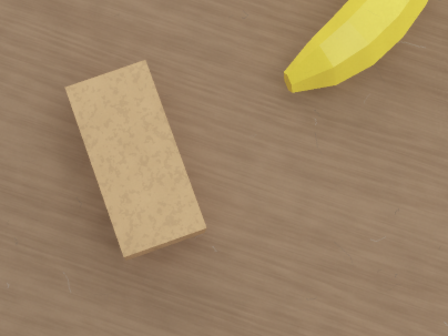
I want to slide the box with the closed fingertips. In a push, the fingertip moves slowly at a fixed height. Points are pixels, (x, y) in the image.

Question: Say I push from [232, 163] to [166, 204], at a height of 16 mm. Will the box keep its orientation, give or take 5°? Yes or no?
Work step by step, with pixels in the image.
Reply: In the image, it goes mostly left.
The center of mass is at [135, 161].
The push's line passes below the center of mass.
Pushing left, below the center of mass, turns it clockwise.
Answer: No
